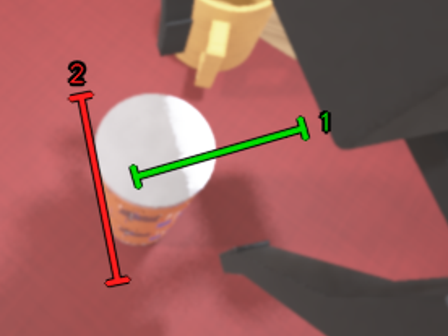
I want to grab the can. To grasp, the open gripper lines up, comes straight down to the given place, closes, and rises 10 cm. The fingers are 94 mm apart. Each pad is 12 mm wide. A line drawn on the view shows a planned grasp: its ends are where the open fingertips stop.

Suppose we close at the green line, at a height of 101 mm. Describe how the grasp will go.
A finger hits the can on the way in.
